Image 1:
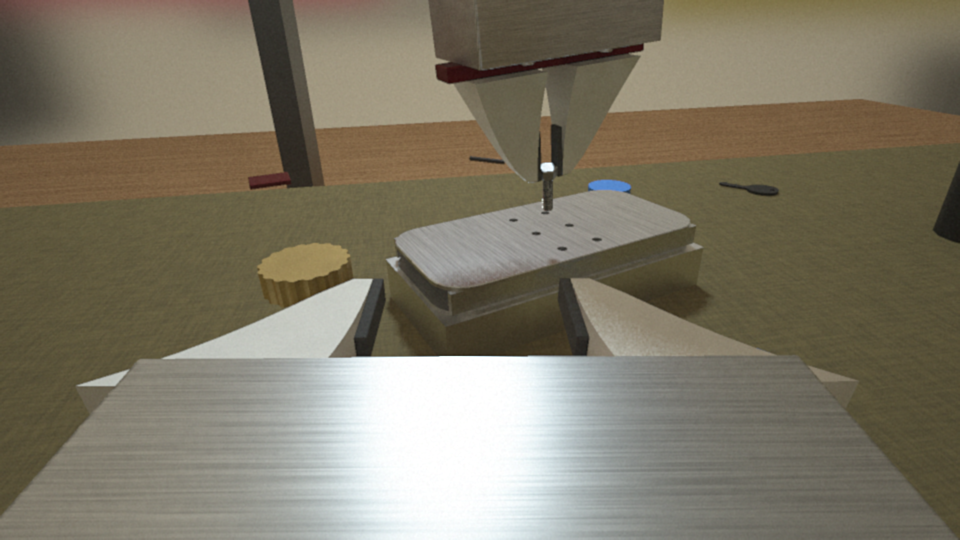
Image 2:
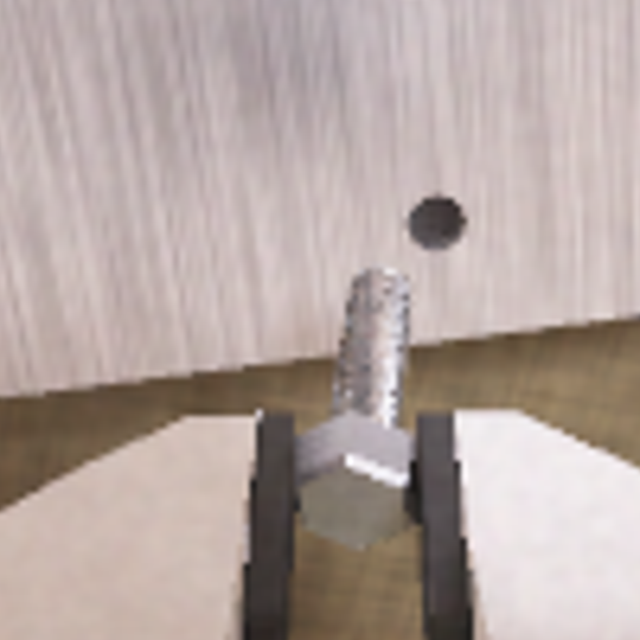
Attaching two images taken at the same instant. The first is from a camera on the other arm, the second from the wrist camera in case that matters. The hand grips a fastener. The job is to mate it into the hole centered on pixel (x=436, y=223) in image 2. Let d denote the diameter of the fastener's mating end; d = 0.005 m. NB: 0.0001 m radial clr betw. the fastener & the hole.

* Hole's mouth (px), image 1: (562, 248)
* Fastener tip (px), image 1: (547, 208)
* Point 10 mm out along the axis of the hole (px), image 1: (563, 230)
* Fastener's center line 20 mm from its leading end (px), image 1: (547, 172)
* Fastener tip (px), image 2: (381, 290)
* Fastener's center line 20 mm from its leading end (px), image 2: (356, 476)
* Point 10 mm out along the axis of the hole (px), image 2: (451, 271)
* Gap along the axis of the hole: 21 mm
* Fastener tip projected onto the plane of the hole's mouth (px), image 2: (357, 187)
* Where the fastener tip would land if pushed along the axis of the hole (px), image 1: (546, 248)
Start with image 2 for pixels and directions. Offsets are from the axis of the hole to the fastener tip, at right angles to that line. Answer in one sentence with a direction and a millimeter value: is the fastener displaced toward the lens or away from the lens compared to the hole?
It is displaced 5 mm toward the lens.
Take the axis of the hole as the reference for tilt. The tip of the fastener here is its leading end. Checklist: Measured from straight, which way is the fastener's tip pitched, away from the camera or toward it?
The tip is pitched 10° toward the camera.
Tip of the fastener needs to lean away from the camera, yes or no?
Yes
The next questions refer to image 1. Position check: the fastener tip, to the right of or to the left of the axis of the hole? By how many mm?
Left, 8 mm
